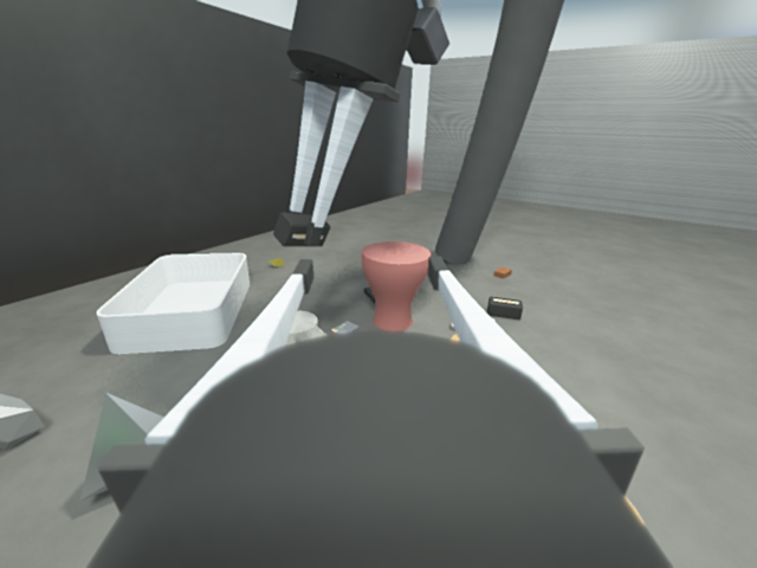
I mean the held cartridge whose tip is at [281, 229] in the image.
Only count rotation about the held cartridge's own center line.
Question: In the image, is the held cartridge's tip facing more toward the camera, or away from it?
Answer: toward

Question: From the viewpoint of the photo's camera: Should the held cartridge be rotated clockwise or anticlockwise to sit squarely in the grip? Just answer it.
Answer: anticlockwise

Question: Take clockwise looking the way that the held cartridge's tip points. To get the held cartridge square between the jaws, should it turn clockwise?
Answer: yes
